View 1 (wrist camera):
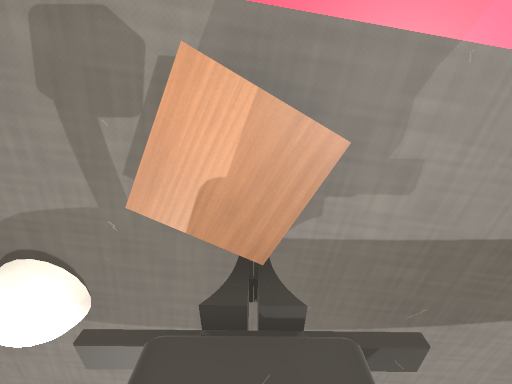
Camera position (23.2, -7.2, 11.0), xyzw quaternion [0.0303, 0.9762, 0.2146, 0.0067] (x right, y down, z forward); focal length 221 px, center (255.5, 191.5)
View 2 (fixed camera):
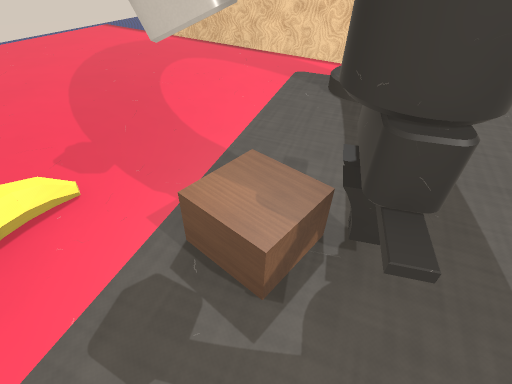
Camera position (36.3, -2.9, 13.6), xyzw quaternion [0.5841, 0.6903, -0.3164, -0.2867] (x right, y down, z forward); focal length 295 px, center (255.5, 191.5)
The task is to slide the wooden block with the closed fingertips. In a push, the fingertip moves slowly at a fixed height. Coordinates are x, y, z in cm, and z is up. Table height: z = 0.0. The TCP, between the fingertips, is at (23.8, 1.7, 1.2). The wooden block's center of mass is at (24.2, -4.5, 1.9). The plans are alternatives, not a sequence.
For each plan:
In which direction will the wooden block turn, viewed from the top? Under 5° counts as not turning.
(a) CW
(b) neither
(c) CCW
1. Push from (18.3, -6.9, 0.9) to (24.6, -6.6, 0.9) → c
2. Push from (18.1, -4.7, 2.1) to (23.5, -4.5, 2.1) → c
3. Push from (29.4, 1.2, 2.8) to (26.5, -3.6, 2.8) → a
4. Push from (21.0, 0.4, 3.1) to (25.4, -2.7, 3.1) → a
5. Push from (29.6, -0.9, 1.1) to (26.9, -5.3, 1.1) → a
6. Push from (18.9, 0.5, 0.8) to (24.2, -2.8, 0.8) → a
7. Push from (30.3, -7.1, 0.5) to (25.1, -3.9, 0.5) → c
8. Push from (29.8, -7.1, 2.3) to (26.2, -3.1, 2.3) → c
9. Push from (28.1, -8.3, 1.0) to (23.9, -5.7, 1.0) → a
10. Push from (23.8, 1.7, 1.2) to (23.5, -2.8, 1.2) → c
